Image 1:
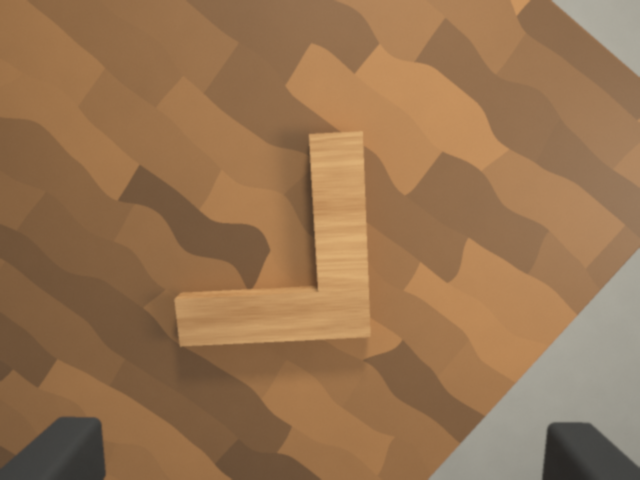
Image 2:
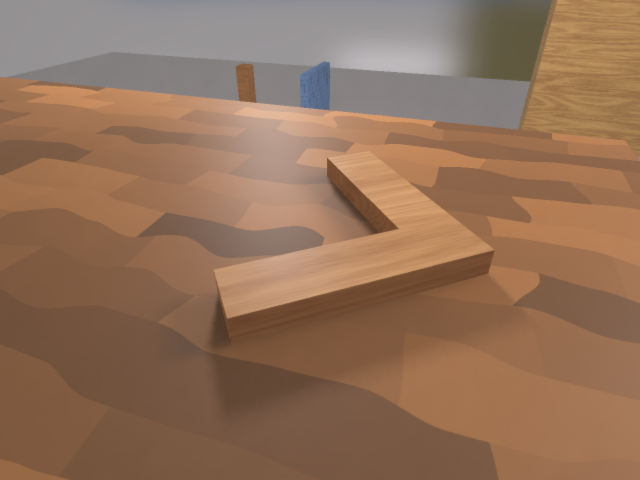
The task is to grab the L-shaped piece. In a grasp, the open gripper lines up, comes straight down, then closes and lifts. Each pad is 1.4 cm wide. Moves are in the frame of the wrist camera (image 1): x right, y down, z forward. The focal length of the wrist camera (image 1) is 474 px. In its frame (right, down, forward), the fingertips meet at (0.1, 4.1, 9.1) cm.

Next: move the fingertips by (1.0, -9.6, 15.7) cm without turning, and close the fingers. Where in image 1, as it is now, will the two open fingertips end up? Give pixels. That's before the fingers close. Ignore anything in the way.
(260, 134) and (422, 135)

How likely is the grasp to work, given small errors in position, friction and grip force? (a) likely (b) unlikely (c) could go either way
a
